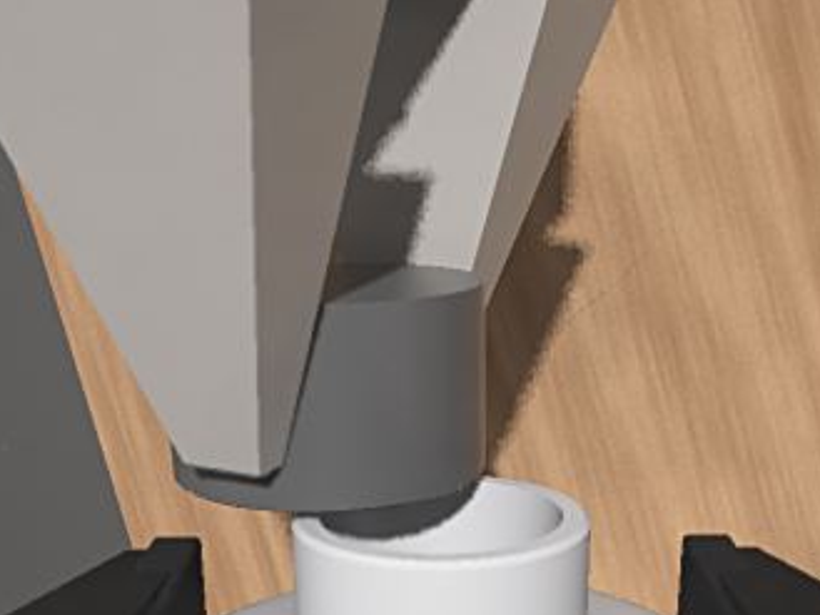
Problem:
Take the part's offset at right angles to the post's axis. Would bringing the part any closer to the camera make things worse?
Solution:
No

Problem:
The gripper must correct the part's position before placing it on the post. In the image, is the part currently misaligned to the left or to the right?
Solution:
To the left

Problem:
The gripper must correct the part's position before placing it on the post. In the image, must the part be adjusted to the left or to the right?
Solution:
To the right
